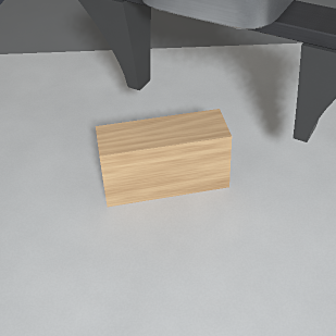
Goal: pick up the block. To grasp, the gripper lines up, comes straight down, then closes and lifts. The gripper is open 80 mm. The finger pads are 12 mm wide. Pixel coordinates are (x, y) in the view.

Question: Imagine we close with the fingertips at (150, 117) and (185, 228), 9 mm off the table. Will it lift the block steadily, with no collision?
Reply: Yes
